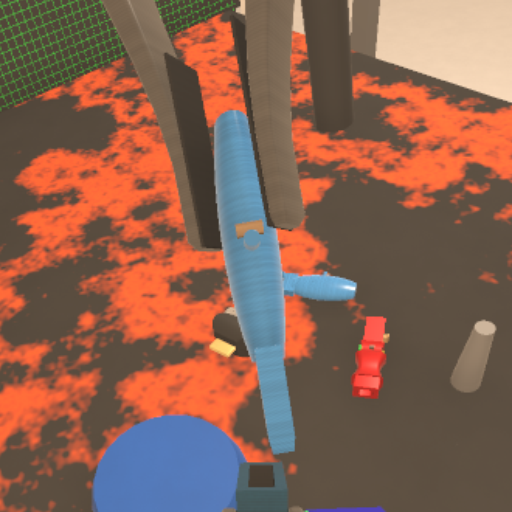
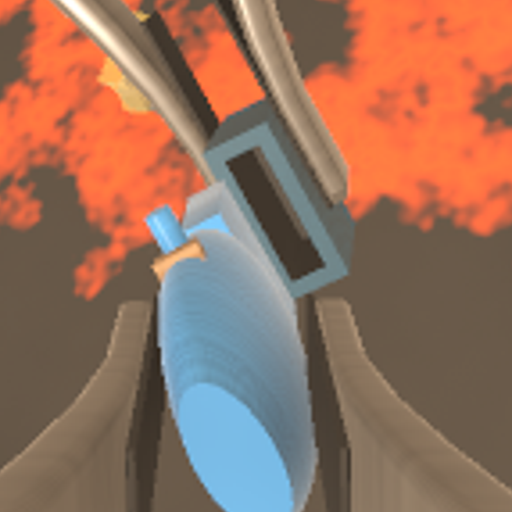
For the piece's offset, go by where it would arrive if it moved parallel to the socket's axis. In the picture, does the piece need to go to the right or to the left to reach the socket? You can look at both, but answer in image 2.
It needs to go to the right.

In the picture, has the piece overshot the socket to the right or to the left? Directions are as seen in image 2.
It has overshot to the left.

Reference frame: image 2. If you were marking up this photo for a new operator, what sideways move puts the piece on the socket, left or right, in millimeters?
Right, 3.1 mm

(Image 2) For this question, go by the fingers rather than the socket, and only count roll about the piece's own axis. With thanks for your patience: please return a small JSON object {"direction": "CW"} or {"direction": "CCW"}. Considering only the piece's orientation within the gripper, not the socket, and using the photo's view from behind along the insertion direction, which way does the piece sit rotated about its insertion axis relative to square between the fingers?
{"direction": "CCW"}

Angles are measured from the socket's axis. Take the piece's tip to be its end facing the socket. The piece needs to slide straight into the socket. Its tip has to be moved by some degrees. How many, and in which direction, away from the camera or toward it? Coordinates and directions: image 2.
6 degrees, toward the camera.

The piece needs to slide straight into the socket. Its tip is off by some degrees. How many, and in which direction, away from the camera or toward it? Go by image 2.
6 degrees, away from the camera.

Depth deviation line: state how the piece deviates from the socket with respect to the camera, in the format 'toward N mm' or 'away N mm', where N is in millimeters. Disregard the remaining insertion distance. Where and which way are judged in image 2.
away 3.8 mm

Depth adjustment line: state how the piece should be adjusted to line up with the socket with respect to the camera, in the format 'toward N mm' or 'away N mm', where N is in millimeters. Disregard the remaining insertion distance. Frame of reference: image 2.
toward 3.8 mm

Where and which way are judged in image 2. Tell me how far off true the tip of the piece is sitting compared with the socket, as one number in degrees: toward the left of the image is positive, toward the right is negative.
5°

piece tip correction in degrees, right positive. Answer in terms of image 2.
5

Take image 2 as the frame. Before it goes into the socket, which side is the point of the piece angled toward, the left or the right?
It's angled toward the left.
